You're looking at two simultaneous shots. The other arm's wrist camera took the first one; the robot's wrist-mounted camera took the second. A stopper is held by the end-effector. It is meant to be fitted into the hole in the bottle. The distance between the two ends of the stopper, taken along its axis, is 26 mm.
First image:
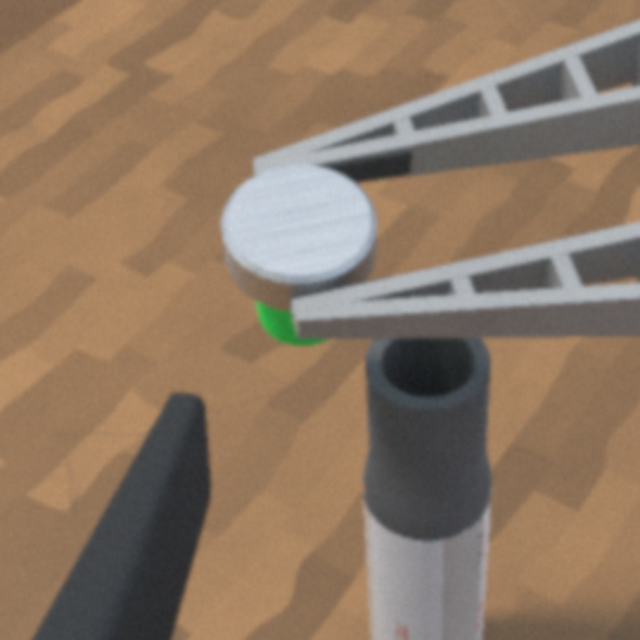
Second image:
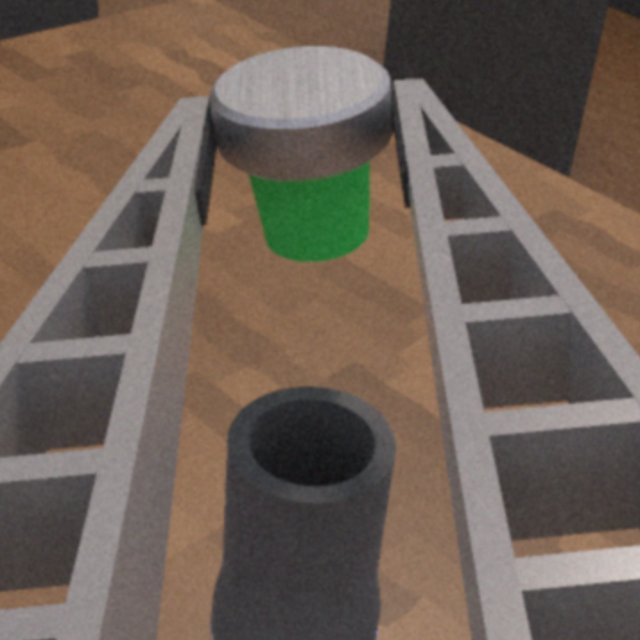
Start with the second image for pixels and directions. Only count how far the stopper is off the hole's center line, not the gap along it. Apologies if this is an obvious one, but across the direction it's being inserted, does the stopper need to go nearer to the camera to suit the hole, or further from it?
nearer
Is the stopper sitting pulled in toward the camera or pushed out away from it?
Pushed out away from the camera, 24.2 mm.
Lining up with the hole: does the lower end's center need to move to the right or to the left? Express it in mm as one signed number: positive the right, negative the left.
2.1
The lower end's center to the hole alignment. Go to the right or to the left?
right
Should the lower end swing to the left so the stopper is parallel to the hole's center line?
yes
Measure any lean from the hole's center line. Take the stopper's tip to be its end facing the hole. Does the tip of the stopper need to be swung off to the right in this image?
No.
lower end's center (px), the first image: [303, 309]
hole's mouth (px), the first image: [428, 361]
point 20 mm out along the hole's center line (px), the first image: [428, 290]
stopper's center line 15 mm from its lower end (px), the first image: [301, 259]
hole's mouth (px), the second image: [312, 441]
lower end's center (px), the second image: [317, 232]
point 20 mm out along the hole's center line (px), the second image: [322, 336]
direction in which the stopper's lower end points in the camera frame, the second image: [0.05, 0.82, 0.57]
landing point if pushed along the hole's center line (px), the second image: [308, 341]
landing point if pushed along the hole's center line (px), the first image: [310, 388]
